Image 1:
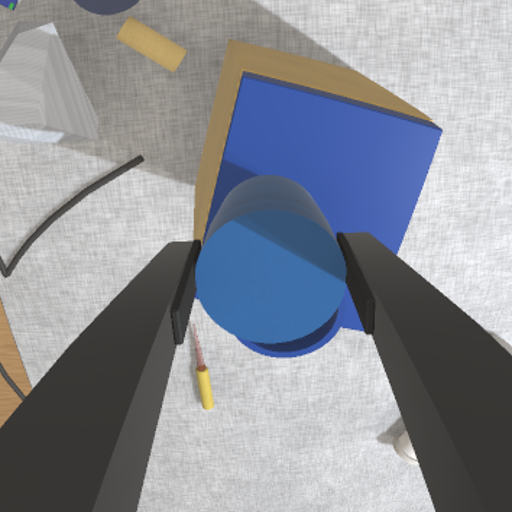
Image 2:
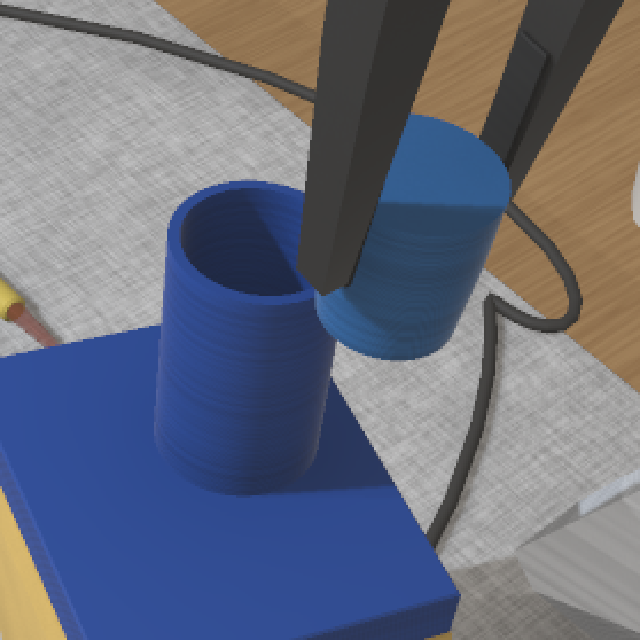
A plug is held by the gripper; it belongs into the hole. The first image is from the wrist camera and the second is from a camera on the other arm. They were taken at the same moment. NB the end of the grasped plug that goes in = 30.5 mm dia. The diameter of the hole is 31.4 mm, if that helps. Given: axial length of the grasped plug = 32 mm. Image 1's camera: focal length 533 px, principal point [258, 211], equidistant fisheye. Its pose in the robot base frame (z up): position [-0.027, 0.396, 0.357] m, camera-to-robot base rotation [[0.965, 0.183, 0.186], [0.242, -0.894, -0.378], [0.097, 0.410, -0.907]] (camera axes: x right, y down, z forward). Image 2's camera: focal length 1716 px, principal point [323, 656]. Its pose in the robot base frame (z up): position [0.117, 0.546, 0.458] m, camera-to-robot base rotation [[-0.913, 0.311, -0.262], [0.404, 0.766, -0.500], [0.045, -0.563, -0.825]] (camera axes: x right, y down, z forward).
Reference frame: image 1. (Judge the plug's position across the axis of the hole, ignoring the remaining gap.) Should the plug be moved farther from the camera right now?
Yes
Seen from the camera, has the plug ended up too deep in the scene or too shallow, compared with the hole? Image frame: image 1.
Too shallow
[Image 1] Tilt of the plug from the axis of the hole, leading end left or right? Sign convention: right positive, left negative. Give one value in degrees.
+1
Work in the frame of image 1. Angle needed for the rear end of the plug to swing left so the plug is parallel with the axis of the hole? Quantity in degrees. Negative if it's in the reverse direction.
-1
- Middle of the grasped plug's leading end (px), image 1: [268, 222]
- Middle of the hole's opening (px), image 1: [286, 311]
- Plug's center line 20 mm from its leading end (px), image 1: [270, 256]
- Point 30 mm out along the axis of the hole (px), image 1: [292, 376]
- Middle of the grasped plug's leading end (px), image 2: [385, 309]
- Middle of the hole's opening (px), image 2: [260, 240]
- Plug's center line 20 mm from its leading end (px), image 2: [406, 226]
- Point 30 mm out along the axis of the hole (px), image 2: [276, 110]
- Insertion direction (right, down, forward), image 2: [-0.13, 0.59, 0.80]
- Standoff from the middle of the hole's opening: 4.3 mm
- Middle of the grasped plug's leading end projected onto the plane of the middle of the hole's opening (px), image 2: [382, 326]
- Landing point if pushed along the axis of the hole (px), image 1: [268, 216]
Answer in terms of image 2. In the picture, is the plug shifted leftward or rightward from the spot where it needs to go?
It's shifted rightward.
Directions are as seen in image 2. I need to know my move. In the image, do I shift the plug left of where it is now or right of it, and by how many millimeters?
Left of it, 25.7 mm
